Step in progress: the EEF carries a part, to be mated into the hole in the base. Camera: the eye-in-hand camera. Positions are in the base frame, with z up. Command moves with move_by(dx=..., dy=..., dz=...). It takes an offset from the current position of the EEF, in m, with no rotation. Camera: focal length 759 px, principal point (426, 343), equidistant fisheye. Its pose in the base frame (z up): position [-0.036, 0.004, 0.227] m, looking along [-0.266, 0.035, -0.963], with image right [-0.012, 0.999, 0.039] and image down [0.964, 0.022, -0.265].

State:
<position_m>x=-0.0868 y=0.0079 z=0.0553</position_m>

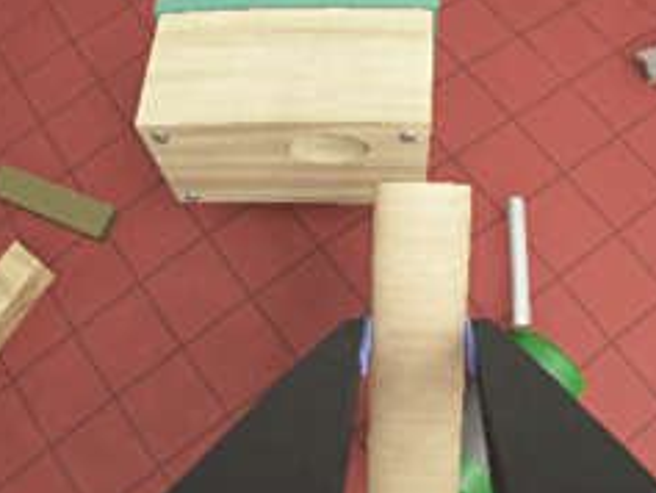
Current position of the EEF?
x=-0.0868 y=0.0079 z=0.0553
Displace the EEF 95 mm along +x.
move_by(dx=0.0950, dy=0.0000, dz=0.0000)
